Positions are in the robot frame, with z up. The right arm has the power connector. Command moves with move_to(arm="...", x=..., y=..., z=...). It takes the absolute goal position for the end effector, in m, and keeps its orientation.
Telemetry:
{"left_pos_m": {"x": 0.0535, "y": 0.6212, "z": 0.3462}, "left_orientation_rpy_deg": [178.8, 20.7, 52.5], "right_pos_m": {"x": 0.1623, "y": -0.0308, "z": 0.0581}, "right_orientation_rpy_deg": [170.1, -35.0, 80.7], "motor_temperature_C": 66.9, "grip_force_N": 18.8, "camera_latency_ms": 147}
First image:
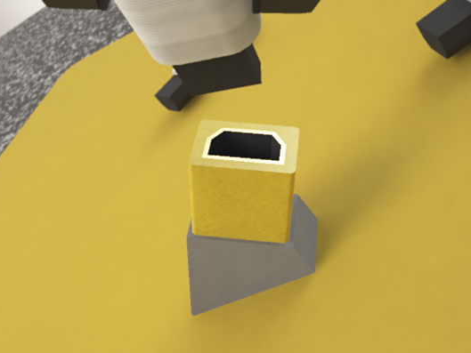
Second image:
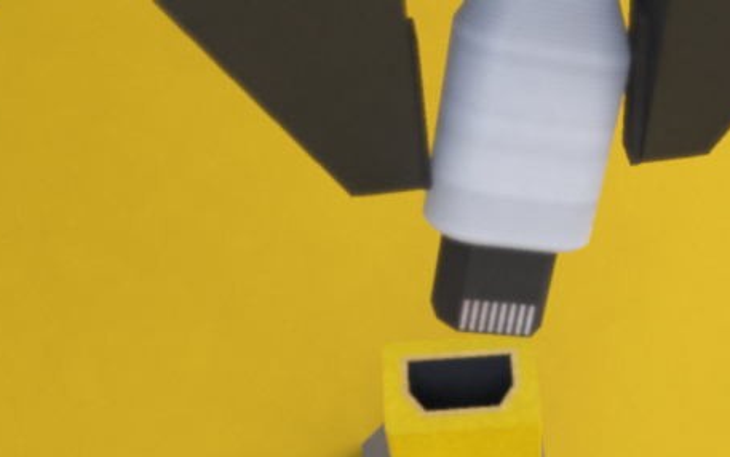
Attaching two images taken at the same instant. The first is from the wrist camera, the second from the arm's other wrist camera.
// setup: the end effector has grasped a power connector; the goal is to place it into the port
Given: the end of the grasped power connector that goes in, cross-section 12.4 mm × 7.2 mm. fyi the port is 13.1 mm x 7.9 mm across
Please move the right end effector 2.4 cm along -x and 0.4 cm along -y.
move_to(arm="right", x=0.1383, y=-0.0348, z=0.0581)
